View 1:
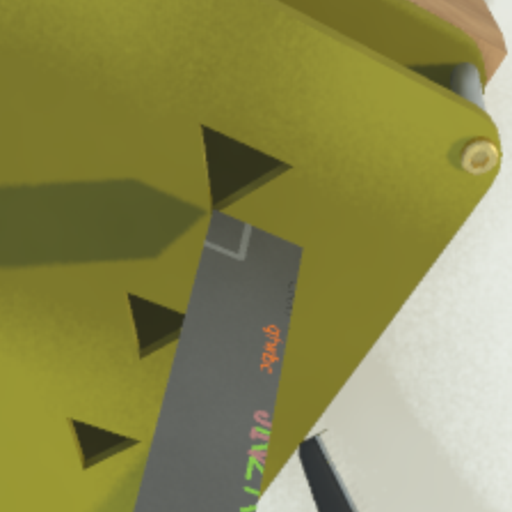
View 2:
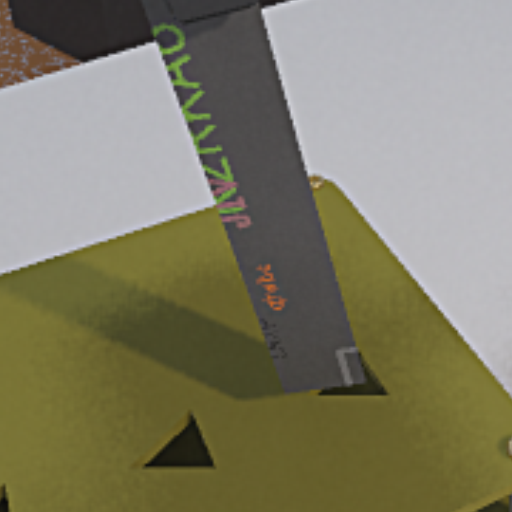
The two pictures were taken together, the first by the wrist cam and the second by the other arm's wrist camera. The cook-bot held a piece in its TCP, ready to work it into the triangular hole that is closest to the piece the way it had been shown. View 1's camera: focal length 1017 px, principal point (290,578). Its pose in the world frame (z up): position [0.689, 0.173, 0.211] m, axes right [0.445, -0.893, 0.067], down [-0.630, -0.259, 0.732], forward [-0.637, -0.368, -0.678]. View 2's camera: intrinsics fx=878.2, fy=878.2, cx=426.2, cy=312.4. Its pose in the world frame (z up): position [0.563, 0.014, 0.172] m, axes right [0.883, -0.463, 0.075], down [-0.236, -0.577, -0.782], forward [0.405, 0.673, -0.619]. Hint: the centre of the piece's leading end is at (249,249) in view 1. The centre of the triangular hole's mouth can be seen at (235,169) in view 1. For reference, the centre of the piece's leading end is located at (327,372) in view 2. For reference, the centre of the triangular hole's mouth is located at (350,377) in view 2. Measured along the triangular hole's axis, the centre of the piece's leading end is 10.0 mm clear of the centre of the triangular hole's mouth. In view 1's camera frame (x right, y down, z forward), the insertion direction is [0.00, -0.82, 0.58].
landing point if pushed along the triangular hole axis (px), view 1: (250,212)
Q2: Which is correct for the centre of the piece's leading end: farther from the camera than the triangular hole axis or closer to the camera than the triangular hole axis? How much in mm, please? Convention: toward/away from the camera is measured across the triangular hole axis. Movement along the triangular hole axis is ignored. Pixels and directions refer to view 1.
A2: farther, 7.8 mm
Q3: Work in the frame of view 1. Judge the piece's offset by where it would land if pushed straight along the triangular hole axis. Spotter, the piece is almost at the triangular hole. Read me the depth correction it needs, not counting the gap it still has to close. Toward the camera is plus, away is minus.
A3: +7.8 mm
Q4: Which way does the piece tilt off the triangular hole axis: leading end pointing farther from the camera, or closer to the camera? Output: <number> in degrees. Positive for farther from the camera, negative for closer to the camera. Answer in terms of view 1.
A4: -1
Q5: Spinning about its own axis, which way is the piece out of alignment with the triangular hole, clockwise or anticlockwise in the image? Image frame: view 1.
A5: It's out anticlockwise.
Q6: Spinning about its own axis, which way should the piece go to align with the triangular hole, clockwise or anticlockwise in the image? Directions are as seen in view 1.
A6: It should go clockwise.
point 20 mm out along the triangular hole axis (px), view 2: (338,306)
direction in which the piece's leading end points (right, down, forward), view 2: [0.16, 0.77, 0.62]
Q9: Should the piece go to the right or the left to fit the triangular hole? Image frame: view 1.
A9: It should go to the left.
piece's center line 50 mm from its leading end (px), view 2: (254,142)
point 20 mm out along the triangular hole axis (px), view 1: (231,246)
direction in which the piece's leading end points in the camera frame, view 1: [0.12, -0.82, 0.56]
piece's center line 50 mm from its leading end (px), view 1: (197,480)
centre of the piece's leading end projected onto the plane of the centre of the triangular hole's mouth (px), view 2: (333,406)
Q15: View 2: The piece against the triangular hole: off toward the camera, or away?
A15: toward the camera
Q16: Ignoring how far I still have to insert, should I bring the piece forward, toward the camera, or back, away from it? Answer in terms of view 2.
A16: I should bring it back.
